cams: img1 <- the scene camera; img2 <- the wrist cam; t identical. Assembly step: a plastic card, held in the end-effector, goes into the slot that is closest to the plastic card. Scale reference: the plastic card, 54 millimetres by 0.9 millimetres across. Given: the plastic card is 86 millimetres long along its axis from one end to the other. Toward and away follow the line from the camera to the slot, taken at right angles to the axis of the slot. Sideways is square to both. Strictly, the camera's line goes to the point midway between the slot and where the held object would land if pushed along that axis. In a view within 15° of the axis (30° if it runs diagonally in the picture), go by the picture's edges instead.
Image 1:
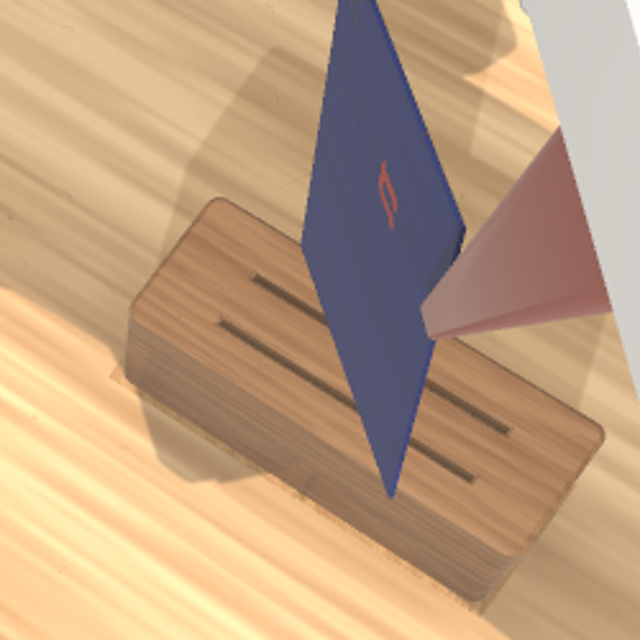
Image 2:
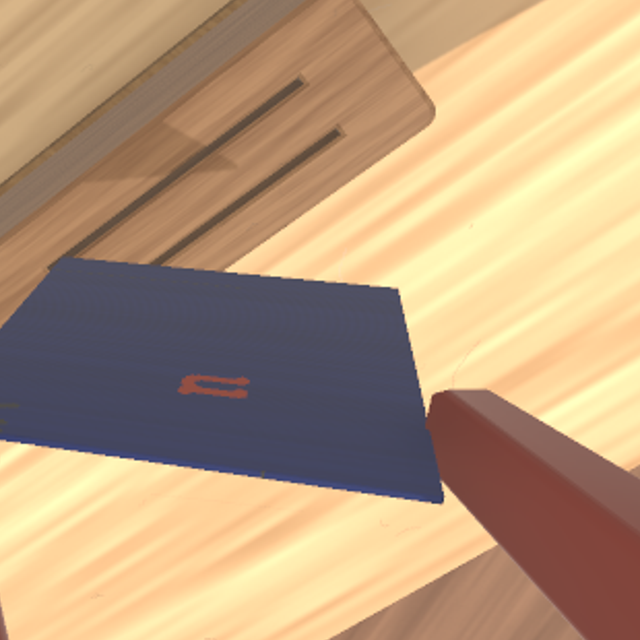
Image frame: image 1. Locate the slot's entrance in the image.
(344, 397)
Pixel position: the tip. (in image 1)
(345, 368)
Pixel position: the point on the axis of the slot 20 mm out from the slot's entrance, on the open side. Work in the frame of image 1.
(357, 364)
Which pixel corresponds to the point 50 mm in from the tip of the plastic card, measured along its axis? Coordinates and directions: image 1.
(376, 214)
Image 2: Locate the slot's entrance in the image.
(206, 228)
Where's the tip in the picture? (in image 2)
(223, 274)
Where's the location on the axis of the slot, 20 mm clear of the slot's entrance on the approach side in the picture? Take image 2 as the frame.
(220, 257)
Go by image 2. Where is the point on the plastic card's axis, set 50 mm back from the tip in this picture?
(195, 361)
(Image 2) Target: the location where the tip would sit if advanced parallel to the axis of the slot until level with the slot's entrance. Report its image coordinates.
(208, 241)
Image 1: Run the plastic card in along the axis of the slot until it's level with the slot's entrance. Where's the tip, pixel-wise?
(331, 402)
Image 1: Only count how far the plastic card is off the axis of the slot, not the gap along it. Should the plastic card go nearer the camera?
No
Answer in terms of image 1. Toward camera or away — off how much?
1.8 mm toward the camera.
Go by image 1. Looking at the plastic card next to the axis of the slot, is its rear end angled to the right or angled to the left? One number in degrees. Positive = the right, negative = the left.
-5
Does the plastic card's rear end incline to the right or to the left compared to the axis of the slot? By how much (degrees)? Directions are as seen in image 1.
left, 5°
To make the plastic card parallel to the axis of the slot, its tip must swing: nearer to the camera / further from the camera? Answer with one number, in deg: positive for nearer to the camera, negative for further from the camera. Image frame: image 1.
-11
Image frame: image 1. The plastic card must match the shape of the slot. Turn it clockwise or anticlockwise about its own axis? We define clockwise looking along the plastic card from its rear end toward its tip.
anticlockwise
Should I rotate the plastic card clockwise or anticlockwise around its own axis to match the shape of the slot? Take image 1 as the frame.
anticlockwise
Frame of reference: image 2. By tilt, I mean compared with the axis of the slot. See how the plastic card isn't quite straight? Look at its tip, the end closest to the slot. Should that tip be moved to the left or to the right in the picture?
Left
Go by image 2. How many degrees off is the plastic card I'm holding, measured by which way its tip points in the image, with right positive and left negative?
9°
